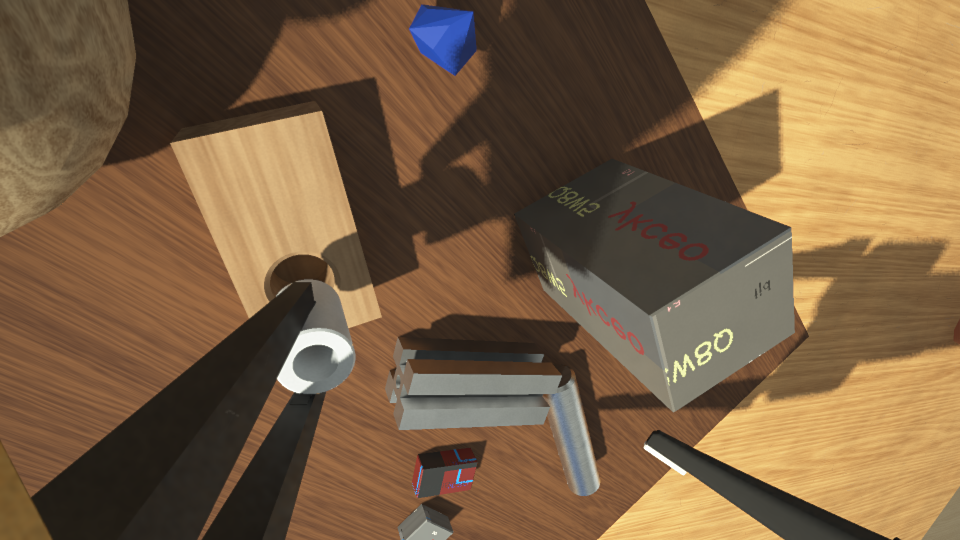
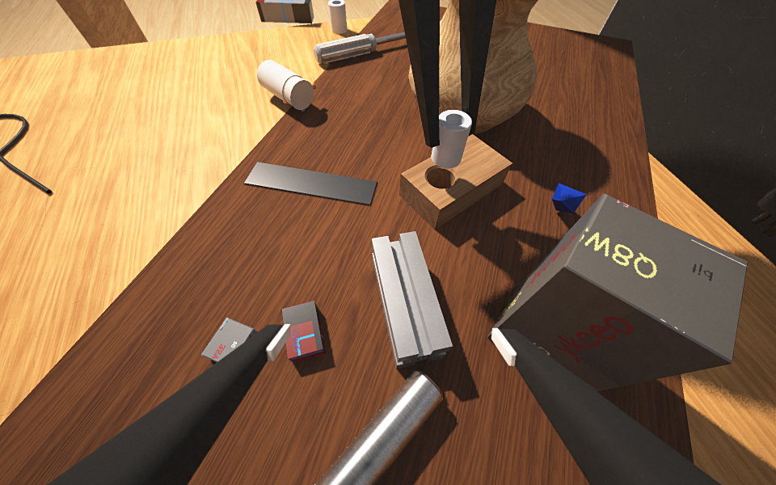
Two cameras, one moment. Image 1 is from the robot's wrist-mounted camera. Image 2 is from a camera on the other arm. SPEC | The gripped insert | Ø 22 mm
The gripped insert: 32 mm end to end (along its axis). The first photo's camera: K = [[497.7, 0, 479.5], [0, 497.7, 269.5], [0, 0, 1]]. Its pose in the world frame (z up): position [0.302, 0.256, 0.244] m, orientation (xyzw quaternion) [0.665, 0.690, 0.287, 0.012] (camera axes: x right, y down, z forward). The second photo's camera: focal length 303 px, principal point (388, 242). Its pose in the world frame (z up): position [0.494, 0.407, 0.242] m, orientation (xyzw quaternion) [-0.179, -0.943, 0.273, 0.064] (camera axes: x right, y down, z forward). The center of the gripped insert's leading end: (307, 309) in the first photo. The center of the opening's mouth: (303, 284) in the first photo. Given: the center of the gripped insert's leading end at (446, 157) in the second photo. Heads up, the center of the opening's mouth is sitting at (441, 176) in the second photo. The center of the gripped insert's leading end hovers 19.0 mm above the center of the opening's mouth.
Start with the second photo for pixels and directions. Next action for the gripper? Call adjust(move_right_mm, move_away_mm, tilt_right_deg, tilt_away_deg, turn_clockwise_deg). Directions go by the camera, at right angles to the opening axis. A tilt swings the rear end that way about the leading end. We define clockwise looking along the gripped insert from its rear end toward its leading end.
adjust(-0.1, -0.1, 0, 0, 0)
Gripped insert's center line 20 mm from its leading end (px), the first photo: (312, 340)
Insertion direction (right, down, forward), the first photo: [-0.36, -0.41, 0.84]
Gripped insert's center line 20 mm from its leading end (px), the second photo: (451, 134)
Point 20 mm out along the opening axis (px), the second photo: (446, 156)
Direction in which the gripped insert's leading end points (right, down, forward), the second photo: [-0.02, 0.54, 0.84]
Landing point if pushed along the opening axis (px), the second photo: (441, 176)
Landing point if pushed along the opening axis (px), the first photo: (303, 284)
